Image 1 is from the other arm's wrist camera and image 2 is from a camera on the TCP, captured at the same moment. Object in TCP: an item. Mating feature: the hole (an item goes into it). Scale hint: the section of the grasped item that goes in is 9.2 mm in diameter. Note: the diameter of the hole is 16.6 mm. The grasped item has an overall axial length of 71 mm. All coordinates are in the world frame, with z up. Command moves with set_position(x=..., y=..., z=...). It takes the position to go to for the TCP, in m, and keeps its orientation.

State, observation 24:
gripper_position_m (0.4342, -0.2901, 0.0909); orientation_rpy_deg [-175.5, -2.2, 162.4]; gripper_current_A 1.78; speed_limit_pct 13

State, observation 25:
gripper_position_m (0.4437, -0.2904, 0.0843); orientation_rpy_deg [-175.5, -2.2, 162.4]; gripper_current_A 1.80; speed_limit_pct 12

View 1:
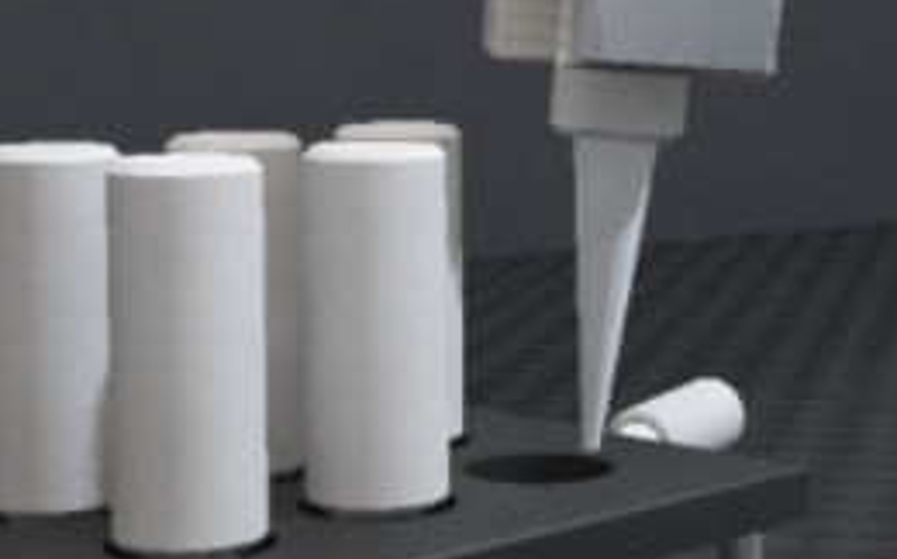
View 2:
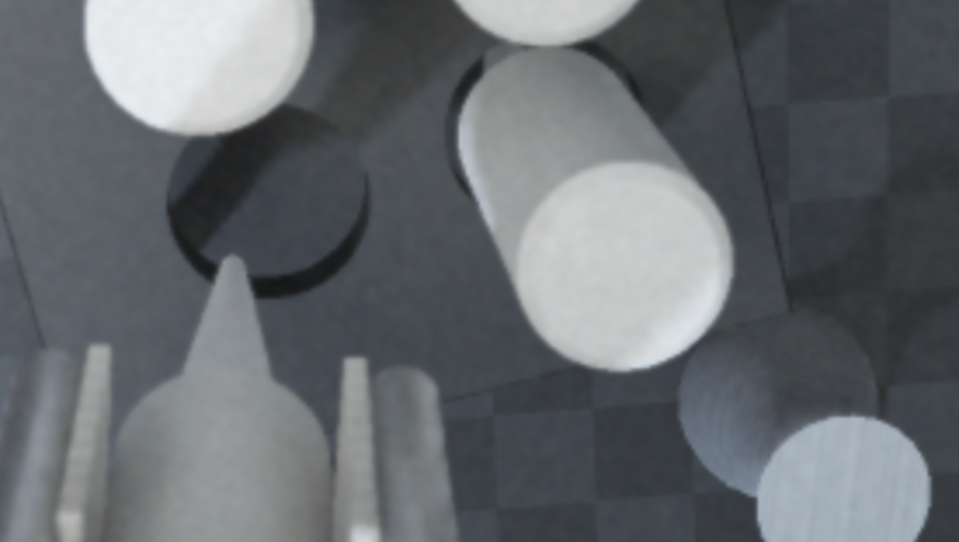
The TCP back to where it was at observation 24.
set_position(x=0.4342, y=-0.2901, z=0.0909)
